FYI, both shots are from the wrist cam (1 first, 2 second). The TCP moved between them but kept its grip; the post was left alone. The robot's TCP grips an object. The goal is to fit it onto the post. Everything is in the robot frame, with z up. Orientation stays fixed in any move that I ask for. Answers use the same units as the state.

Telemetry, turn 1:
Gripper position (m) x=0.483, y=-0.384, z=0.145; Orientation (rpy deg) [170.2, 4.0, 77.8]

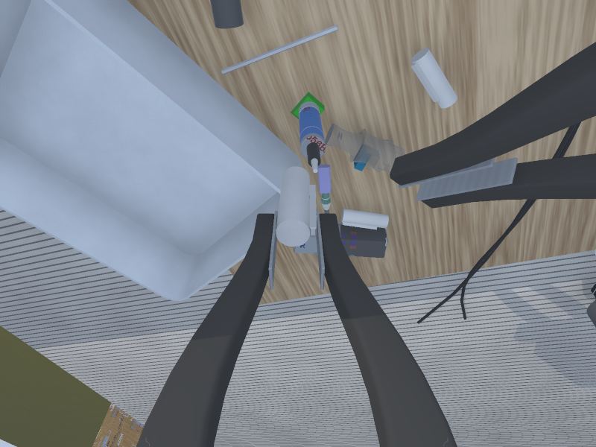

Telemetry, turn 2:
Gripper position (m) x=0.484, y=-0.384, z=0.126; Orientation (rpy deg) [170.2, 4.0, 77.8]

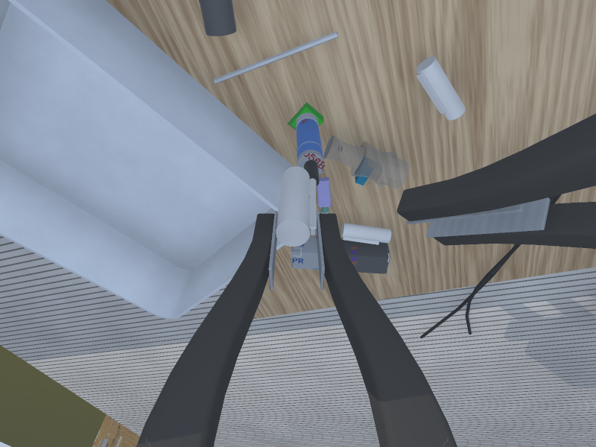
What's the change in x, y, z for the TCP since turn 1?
x=0.001, y=0.000, z=-0.019
